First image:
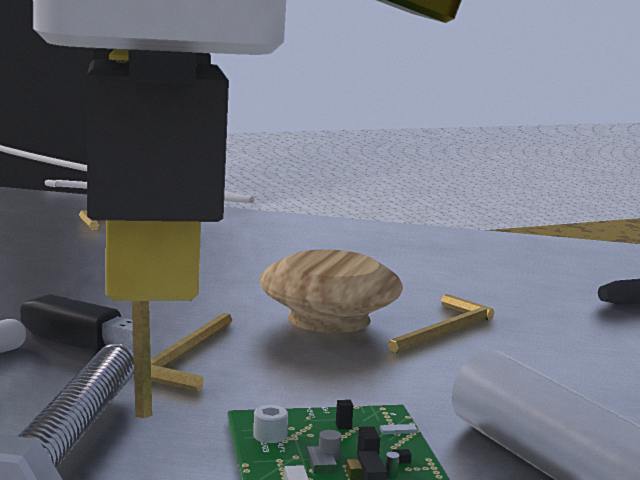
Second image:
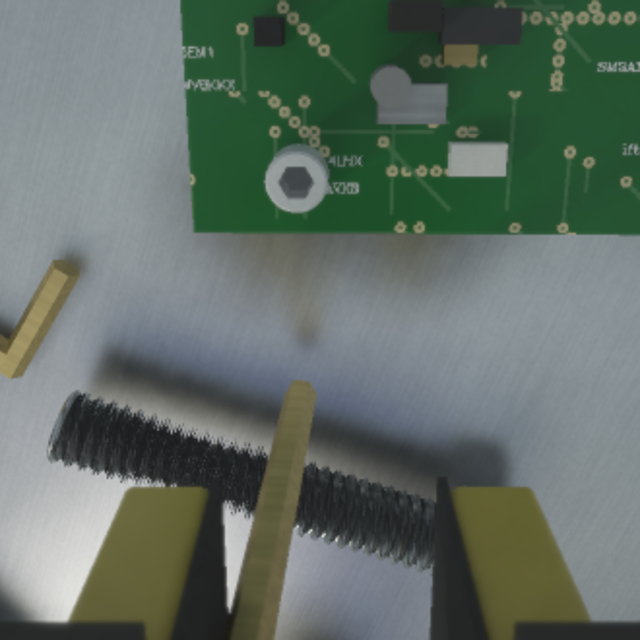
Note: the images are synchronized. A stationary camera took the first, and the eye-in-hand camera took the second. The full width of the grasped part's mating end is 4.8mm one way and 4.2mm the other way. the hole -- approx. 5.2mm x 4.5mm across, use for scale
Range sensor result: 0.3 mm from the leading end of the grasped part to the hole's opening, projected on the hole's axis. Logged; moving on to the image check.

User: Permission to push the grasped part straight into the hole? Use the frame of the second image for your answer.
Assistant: Not yet. Swing the grasped part's rear end 3 deg to the right and 2 deg toward the viewer, pivoting on its tip. Shift the grasped part 5.9 mm to the left and 32.0 mm toward the viewer. Then guide it straight in.
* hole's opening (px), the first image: [271, 411]
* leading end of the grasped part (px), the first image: [143, 415]
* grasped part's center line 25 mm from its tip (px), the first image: [140, 320]
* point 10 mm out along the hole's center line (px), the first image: [272, 375]
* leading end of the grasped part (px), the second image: [301, 391]
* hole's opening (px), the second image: [296, 182]
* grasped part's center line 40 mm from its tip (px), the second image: [259, 588]
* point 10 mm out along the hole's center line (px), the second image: [291, 198]
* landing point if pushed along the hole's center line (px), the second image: [301, 390]
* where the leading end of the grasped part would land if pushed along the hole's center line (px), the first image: [143, 416]

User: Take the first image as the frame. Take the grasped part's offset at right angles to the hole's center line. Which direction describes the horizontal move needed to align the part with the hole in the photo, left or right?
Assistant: Right

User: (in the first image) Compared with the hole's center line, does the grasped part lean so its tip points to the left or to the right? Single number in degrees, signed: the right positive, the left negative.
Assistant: 2

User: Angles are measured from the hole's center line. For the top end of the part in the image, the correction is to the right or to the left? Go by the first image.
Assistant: right
